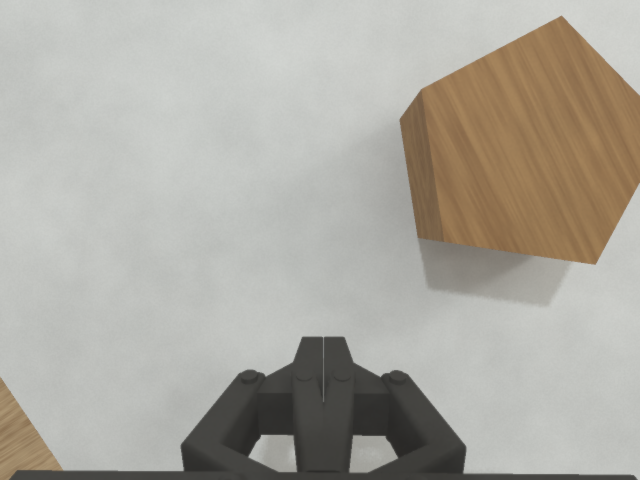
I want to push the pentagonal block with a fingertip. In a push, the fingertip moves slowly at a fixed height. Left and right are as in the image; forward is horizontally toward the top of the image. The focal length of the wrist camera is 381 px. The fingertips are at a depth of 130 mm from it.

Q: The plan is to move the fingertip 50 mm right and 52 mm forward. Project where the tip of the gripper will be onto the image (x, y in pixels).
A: [472, 202]

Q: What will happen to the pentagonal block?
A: It slides along with almost no turn.

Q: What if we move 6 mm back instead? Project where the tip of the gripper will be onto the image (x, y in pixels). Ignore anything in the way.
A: [323, 372]

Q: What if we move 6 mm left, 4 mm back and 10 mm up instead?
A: [303, 376]

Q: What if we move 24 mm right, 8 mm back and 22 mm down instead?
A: [383, 356]

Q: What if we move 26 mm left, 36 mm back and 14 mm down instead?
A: [255, 435]

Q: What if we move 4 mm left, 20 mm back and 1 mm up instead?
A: [310, 413]
